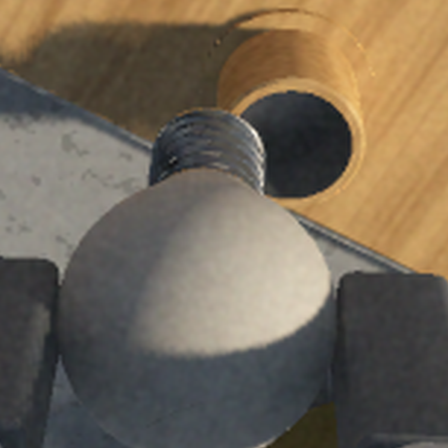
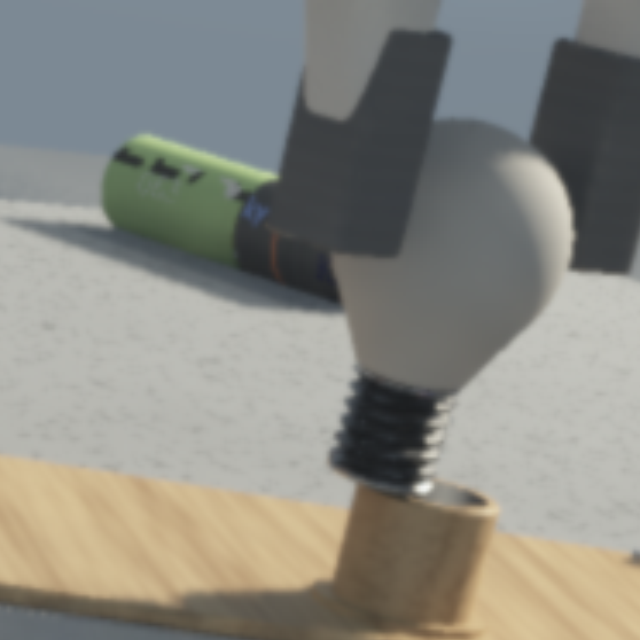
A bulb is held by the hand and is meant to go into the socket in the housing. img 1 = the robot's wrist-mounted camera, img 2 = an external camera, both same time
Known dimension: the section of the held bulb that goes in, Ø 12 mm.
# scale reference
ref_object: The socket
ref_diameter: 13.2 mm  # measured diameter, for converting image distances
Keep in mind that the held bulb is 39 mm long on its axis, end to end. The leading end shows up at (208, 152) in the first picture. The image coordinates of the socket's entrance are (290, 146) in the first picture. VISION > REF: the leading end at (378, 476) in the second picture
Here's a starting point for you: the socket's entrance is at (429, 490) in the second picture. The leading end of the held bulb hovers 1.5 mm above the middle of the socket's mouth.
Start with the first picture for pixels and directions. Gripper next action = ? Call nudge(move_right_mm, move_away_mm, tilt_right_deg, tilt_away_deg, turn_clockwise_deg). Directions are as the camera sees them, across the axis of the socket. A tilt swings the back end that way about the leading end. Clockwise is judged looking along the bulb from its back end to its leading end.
nudge(8.6, 0.2, 1, -5, 0)
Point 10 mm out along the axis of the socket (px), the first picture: (294, 193)
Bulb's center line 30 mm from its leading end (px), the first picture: (195, 342)
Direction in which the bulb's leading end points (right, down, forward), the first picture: [0.03, -0.49, 0.87]
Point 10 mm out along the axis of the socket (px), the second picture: (451, 402)
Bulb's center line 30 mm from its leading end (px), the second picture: (459, 209)
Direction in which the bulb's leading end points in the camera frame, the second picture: [-0.20, 0.89, 0.40]
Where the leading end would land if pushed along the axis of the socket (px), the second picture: (374, 489)
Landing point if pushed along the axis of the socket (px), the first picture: (208, 146)
